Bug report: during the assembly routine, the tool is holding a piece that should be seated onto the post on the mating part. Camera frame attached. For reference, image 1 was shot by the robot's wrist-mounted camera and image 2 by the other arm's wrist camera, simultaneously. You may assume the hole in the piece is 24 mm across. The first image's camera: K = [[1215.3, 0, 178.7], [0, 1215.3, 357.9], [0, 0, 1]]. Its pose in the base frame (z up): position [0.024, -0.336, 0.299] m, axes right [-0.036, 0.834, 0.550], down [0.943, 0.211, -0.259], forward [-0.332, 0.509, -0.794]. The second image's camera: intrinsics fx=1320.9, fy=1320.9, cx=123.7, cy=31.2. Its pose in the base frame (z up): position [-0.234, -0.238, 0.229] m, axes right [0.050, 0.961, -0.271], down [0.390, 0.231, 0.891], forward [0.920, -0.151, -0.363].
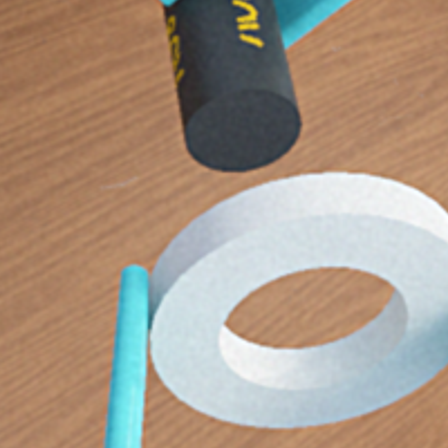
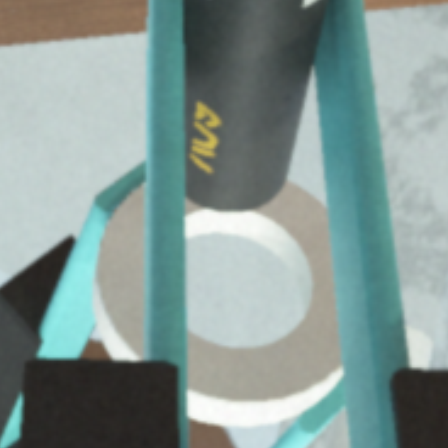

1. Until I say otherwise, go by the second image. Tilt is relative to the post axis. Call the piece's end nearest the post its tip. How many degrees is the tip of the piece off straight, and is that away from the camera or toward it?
4.0°, away from the camera

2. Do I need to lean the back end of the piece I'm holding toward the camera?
No.

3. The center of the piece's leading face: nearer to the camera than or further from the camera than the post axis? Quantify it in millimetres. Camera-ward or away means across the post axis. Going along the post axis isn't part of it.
Nearer, 1.8 mm

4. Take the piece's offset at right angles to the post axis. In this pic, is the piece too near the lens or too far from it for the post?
Too near
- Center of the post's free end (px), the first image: (243, 132)
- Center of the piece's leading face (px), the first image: (305, 291)
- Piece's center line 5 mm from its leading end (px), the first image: (311, 320)
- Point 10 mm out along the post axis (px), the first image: (253, 186)
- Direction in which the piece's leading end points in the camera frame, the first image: [-0.10, -0.78, 0.62]
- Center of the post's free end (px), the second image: (227, 159)
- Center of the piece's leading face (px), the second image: (233, 274)
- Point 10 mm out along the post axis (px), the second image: (221, 198)
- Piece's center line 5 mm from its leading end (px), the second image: (227, 291)
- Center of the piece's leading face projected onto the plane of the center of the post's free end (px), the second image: (252, 176)
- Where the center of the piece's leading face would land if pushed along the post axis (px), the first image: (271, 134)
